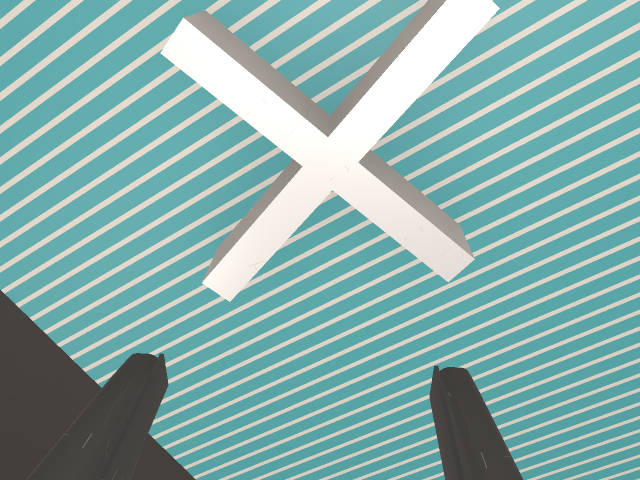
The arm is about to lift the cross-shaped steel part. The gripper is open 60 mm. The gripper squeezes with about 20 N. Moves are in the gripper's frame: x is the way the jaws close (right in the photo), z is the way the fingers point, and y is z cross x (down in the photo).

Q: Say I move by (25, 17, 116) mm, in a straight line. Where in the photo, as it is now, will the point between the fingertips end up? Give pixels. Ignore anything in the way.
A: (376, 222)

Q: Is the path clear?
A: No.

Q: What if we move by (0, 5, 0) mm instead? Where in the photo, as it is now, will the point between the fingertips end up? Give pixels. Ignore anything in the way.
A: (298, 390)

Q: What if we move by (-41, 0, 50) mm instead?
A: (180, 258)

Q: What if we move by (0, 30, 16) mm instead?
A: (302, 416)

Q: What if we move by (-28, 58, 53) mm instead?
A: (234, 391)

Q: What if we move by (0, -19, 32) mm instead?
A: (307, 236)

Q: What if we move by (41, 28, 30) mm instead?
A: (442, 384)

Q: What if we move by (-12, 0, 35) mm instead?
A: (265, 287)

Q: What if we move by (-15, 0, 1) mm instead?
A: (235, 367)
